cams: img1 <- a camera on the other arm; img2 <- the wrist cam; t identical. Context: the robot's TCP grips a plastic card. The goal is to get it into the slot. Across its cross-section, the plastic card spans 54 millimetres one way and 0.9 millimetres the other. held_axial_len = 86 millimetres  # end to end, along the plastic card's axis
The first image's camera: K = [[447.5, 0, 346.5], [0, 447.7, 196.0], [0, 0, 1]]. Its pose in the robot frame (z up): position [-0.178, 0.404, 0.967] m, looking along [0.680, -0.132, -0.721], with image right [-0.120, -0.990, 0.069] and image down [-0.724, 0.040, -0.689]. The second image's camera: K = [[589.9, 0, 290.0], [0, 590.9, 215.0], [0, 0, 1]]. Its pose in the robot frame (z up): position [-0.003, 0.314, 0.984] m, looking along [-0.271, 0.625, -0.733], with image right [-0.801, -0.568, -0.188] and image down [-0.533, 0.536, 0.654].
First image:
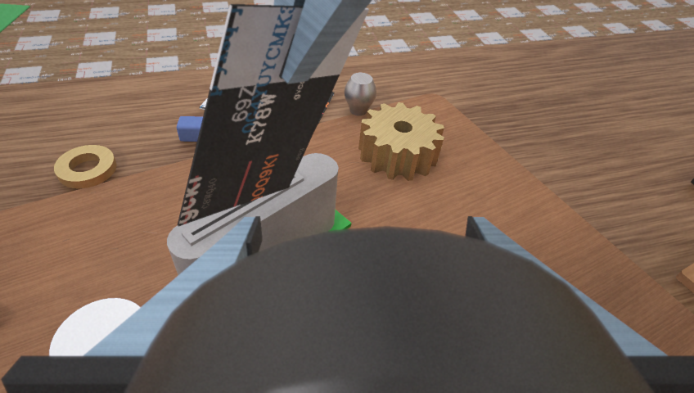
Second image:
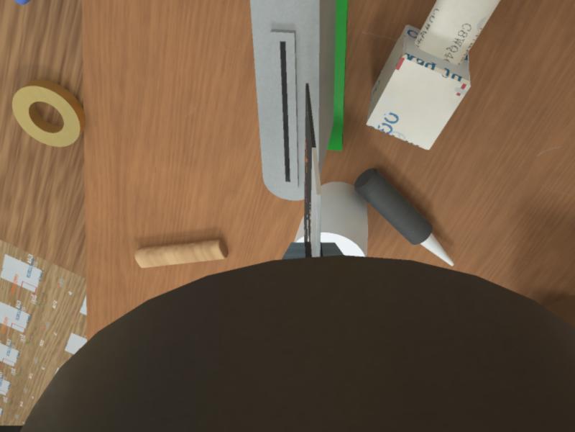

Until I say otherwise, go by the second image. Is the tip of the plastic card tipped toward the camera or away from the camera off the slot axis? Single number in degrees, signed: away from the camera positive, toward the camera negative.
18
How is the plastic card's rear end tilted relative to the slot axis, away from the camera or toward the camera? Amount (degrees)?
Toward, 18 degrees
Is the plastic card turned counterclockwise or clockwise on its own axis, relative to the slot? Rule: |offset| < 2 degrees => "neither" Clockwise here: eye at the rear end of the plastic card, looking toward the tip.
neither
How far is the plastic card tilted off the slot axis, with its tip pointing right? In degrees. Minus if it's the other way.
-6
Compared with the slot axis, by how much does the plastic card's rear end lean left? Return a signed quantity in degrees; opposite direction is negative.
-6
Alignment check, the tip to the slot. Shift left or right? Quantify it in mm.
Left, 11.4 mm
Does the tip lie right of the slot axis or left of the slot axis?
Right
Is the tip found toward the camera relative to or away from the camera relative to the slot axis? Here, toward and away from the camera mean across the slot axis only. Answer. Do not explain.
Away
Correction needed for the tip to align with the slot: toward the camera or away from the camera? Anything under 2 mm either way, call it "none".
Toward
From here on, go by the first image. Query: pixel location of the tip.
(238, 204)
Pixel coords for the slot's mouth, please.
(246, 203)
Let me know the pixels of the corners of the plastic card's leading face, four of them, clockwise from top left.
(180, 223), (285, 187), (286, 188), (181, 225)
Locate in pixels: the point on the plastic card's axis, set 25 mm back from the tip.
(254, 160)
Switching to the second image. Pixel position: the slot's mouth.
(285, 117)
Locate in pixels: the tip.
(306, 164)
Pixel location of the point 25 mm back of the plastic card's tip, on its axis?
(308, 195)
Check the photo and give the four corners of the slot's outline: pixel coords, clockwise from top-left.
(279, 42), (285, 43), (290, 180), (285, 180)
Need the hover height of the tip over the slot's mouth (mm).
13.1 mm
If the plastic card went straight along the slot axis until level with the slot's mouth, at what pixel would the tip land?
(312, 142)
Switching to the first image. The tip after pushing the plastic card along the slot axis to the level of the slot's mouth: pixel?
(241, 225)
